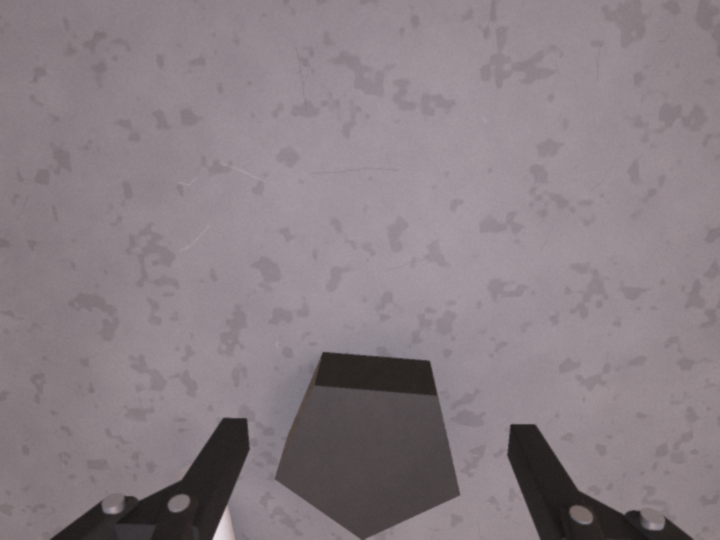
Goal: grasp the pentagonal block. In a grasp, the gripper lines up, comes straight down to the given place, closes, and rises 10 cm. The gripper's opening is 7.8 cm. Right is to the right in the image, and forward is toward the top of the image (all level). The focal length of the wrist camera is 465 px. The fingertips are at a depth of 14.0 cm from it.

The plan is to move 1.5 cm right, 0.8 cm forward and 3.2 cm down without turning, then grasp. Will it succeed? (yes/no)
no

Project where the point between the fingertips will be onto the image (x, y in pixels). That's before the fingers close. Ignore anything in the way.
[420, 364]

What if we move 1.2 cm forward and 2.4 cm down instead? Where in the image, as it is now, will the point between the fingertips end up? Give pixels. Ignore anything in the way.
[377, 362]

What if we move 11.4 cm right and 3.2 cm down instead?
[698, 389]
